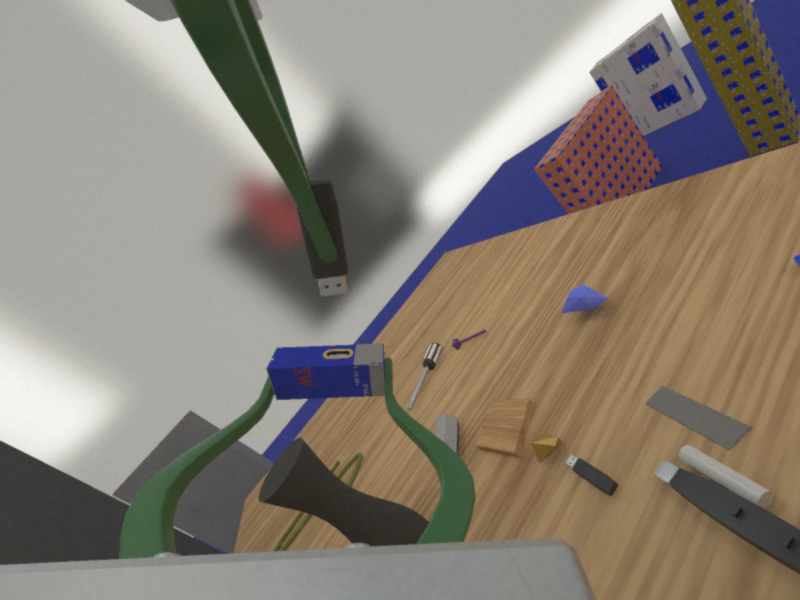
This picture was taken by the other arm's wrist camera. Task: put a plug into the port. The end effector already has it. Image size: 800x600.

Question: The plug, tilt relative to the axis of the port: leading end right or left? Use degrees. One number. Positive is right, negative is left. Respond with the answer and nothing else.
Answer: 2
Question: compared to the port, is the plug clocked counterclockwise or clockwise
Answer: counterclockwise
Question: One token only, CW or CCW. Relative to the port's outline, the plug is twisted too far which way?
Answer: CCW
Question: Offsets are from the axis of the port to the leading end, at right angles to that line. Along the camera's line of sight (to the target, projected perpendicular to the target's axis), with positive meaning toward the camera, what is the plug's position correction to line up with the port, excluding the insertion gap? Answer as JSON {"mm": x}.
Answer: {"mm": -3.1}
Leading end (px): (334, 293)
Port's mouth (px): (338, 353)
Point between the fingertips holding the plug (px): (330, 254)
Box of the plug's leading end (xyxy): [321, 290, 347, 296]
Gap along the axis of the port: 27.0 mm
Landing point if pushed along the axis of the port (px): (344, 358)
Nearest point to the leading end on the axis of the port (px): (327, 289)
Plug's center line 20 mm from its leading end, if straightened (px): (325, 231)
